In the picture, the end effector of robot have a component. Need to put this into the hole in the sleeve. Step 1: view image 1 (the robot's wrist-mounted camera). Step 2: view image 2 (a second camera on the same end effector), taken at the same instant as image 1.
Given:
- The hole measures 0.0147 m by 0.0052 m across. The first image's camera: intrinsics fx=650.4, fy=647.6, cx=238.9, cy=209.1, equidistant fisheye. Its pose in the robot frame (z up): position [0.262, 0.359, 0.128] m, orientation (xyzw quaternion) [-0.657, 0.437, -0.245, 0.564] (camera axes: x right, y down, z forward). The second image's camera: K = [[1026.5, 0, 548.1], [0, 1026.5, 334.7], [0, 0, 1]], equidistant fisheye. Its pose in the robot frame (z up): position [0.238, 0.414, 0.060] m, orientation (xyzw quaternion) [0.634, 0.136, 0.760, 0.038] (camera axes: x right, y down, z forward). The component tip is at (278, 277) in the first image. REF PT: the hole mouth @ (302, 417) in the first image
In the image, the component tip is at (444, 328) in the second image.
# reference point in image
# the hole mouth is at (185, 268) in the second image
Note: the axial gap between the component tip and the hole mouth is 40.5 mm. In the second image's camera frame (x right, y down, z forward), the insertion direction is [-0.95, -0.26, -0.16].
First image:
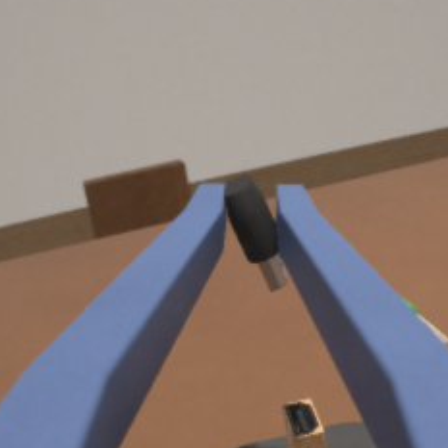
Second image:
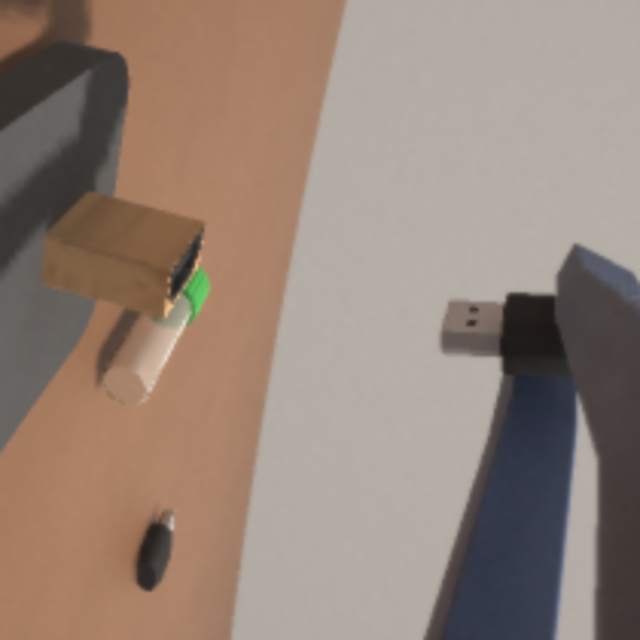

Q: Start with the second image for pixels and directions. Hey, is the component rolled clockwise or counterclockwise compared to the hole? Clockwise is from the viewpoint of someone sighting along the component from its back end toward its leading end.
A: Clockwise
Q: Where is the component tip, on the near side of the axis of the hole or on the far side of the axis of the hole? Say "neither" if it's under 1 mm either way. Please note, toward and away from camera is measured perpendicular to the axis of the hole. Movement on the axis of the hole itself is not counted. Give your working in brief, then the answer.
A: The second image: leading end at (444, 328), hole at (185, 268)
The first image: leading end at (278, 277), hole at (302, 417)
Let g be the gap along the axis, d the offset away from the second image's camera, and s the offset downward in the second image
s ≈ -1.3 mm
In the second image it looks 40.2 mm out along the axis: 0.98 g + 0.2 d = 40.2
In the first image it looks -0.2 mm across the axis (right is positive): 0.38 d + 0.92 s = -0.2
Solving: g = 40.5 mm, d = 2.6 mm
So: Far side
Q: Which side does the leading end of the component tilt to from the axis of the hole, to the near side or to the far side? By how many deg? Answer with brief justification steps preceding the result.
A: If it were straight, the component would be seen about 93° from end-on
It's seen about 86° from end-on
Its back end leans 93 - 86 = 7° to the near side, so its leading end points to the far side
So: Far side, 7 degrees
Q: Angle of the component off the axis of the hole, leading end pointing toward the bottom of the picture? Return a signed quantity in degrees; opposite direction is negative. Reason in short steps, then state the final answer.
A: Leading end at (444, 328)
10 mm back along its center line: (509, 332)
If it were straight, that would be at (507, 345)
The difference has a component of 13.1 px toward the top of the picture
At about 6.53 px/mm, that's 13.1 / 6.53 = 2.0 mm
Its back end leans asin(2.0 / 10) = 12° that way, so its leading end points toward the bottom of the picture
So: 12
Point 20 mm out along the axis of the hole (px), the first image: (291, 354)
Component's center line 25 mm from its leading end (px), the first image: (238, 189)
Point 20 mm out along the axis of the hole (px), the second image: (311, 302)
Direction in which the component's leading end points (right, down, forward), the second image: [-1.00, -0.06, -0.03]
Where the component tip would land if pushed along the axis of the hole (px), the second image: (190, 260)
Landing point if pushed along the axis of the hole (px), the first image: (300, 412)
